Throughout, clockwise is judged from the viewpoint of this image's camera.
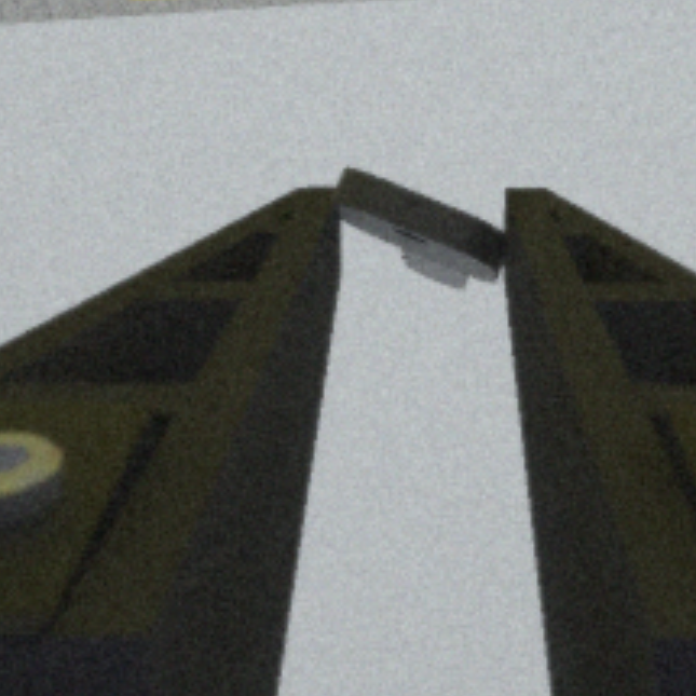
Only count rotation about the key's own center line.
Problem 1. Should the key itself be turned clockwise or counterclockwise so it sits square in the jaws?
Counterclockwise
